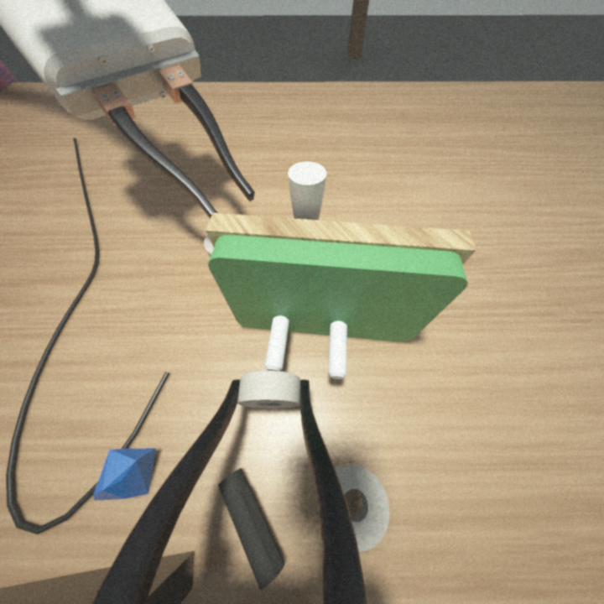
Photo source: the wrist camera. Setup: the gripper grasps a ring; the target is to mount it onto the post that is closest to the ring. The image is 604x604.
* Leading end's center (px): [270, 378]
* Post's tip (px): [273, 370]
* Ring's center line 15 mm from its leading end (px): [269, 402]
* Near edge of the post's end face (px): [273, 369]
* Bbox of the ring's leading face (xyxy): [241, 370, 300, 384]
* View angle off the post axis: 76°
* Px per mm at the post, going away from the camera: 0.4
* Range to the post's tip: 17.4 cm
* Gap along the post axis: 6.0 mm
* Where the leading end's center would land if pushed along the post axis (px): [272, 369]

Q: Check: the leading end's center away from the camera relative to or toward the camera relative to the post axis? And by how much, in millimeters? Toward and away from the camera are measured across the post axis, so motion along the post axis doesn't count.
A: Hard to tell from this view: probably between 8.0 mm toward and 4.0 mm away. I'd look again from closer, or from another side.

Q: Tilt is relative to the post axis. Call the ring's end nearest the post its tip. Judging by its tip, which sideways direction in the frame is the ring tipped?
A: Left

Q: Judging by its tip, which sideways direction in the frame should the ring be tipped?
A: Right
